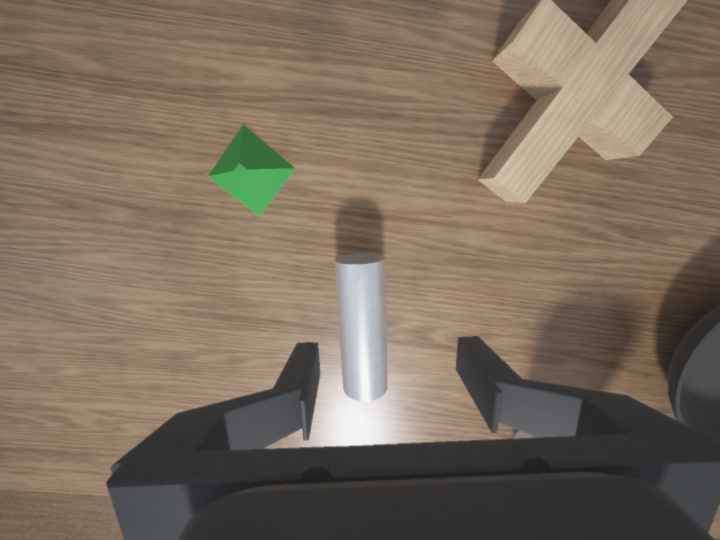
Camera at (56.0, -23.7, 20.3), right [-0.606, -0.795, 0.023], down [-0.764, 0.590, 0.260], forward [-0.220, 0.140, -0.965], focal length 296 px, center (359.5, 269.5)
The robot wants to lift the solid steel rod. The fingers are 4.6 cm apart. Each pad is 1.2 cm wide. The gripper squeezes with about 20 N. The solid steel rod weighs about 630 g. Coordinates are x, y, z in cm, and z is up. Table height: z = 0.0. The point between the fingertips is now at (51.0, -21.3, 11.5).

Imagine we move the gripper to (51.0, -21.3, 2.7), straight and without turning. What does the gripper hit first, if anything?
Nothing

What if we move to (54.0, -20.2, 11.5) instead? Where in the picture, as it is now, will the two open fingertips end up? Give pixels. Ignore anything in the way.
(231, 313) and (376, 308)

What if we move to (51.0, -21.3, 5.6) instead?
(331, 297) and (418, 294)

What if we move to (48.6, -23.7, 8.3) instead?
(402, 328) and (504, 324)

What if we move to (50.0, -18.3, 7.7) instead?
(293, 365) and (388, 361)

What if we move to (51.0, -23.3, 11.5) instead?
(366, 325) and (507, 320)

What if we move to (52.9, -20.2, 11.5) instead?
(254, 337) and (395, 332)

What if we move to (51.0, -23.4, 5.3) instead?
(362, 272) and (449, 269)

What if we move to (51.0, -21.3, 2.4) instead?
(335, 279) and (408, 277)
